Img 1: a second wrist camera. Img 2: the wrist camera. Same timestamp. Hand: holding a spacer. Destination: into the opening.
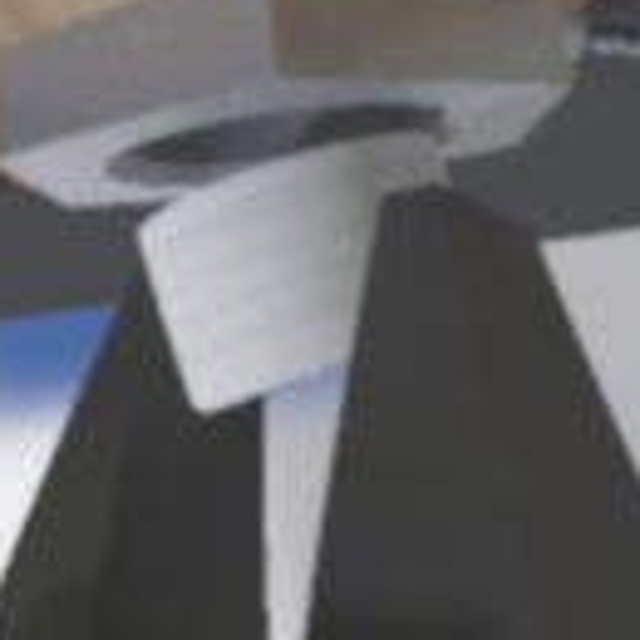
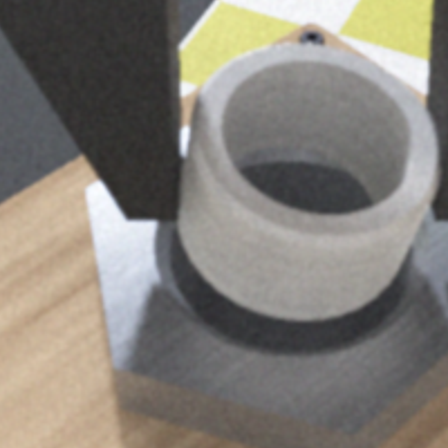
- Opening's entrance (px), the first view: (287, 150)
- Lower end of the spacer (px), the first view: (287, 189)
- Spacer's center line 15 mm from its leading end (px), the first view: (336, 338)
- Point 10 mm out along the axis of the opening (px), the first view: (300, 252)
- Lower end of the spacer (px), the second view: (292, 217)
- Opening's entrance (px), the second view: (291, 239)
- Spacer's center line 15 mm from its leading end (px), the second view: (314, 146)
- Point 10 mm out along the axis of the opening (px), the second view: (294, 188)
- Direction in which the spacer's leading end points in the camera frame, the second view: [-0.14, 0.58, 0.80]
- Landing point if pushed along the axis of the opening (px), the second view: (291, 236)
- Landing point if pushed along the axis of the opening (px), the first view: (282, 150)
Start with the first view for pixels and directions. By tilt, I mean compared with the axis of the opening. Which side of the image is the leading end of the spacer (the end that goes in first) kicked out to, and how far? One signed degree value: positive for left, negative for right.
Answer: 10°
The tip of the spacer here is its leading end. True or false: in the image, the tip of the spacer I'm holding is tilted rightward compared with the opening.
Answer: False
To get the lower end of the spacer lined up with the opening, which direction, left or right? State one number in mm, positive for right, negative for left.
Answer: 0.4
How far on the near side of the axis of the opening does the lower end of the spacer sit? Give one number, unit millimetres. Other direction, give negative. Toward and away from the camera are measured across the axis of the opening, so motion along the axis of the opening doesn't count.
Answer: 0.4
